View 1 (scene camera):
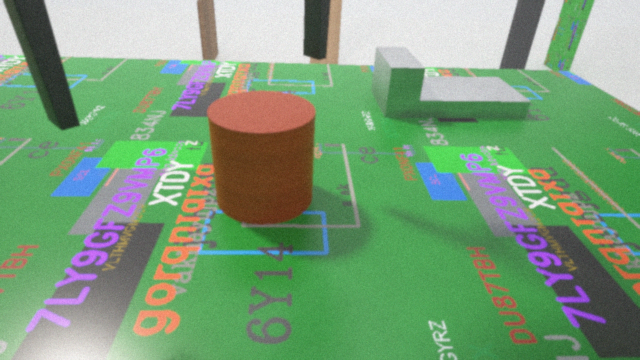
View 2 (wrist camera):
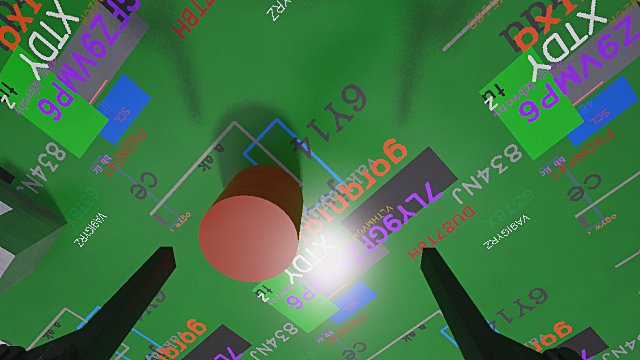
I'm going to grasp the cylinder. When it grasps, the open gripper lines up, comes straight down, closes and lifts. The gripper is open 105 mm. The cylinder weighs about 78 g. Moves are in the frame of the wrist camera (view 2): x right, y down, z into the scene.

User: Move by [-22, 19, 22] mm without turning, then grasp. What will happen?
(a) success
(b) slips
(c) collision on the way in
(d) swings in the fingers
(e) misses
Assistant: e

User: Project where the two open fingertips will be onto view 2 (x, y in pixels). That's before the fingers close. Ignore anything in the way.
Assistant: [149, 283] and [362, 284]

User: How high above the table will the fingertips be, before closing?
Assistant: 53 mm
